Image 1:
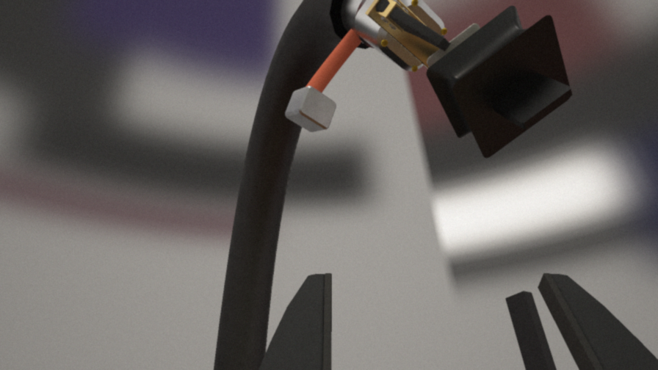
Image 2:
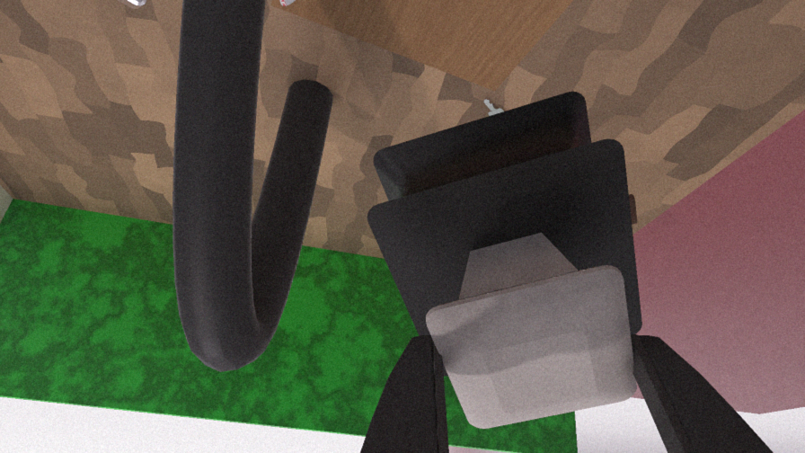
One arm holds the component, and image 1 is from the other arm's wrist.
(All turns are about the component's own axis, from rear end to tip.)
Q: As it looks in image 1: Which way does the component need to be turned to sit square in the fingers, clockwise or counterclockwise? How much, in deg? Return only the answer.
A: counterclockwise, 18°

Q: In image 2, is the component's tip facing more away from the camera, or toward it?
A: away
